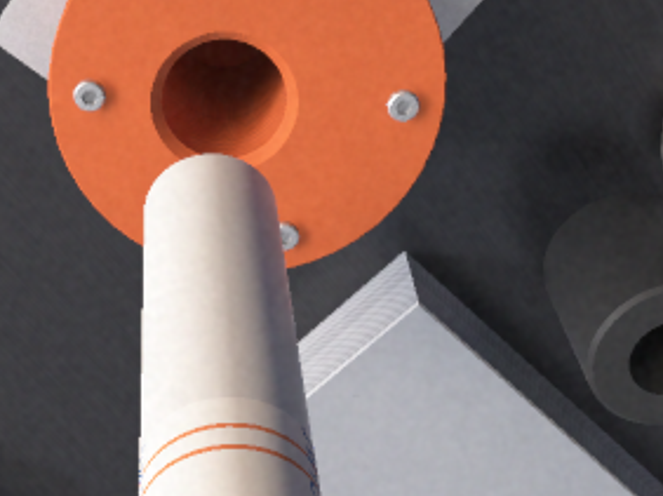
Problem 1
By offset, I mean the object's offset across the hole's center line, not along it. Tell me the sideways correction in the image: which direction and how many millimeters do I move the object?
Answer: Right, 2.2 mm

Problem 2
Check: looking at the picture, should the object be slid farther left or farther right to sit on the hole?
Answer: Farther right

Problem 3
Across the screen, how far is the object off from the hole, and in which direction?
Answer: 2.2 mm to the left

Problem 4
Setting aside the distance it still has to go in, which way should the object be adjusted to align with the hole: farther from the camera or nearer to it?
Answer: Nearer

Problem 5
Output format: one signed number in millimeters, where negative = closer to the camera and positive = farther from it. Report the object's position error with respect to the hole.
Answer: 1.7

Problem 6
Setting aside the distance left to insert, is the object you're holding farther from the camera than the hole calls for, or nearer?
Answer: Farther

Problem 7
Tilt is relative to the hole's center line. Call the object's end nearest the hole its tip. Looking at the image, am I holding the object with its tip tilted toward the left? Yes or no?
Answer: Yes

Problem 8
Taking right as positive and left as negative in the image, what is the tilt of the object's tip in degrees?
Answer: -2°

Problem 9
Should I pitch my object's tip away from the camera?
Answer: Yes.

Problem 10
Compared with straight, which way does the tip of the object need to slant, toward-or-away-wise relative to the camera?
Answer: Away from the camera

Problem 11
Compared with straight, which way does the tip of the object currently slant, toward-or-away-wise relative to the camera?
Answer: Toward the camera
